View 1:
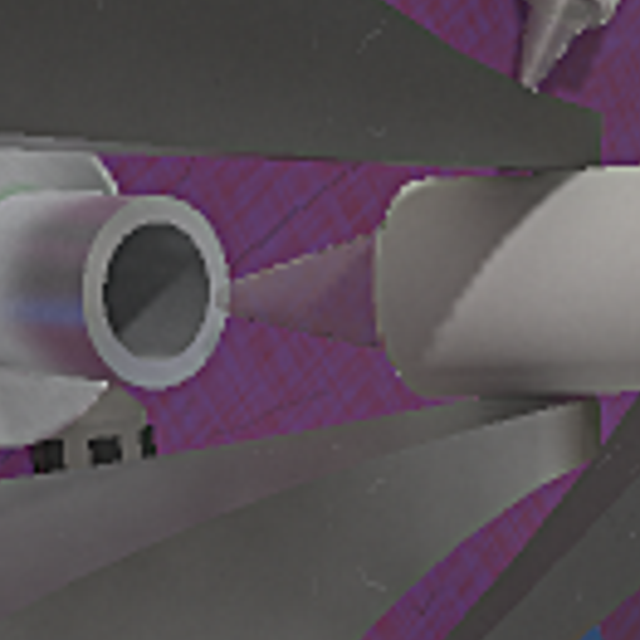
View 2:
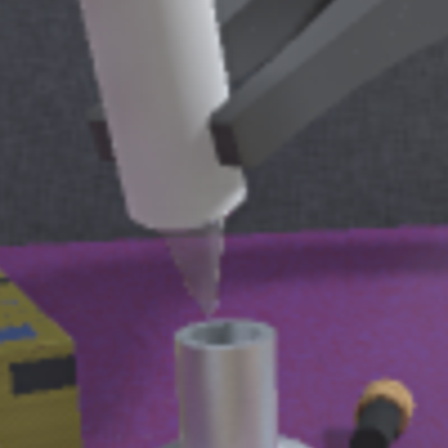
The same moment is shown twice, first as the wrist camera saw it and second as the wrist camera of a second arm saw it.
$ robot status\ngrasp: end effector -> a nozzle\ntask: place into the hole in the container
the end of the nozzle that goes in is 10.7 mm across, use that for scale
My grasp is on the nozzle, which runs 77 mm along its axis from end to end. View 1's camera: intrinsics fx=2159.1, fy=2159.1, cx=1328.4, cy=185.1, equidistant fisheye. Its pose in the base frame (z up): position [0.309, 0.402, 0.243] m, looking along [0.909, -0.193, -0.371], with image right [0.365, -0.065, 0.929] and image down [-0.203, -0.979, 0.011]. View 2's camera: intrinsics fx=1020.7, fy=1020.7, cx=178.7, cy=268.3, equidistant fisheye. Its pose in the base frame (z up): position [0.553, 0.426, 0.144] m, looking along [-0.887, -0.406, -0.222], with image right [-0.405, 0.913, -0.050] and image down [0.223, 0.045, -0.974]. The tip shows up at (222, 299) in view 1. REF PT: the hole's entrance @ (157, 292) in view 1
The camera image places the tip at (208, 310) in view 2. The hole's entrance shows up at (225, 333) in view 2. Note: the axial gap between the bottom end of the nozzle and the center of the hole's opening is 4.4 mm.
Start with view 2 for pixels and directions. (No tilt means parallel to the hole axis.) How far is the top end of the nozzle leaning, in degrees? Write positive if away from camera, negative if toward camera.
-18°

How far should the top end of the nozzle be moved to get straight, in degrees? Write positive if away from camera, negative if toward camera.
+18°

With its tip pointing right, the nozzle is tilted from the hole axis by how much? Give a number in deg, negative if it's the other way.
7

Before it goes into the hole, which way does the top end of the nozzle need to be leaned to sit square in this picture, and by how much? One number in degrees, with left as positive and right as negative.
-7°

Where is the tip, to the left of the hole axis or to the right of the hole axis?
Left

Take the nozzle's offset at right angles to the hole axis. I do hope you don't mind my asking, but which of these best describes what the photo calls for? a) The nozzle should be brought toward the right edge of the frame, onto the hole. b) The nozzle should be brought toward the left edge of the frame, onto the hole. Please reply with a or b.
a

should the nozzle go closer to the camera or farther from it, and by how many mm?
farther from the camera, 2.5 mm

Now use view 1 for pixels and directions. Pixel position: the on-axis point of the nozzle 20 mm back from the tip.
(437, 288)

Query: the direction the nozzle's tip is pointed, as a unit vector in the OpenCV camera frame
[-1.00, 0.06, 0.05]

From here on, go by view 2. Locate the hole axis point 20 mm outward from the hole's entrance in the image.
(219, 204)

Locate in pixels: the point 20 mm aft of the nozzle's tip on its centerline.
(185, 192)

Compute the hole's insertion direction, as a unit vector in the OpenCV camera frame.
[0.05, 0.97, 0.22]

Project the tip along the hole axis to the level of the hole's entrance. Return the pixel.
(210, 339)

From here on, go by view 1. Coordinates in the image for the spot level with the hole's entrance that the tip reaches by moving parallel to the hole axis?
(189, 296)
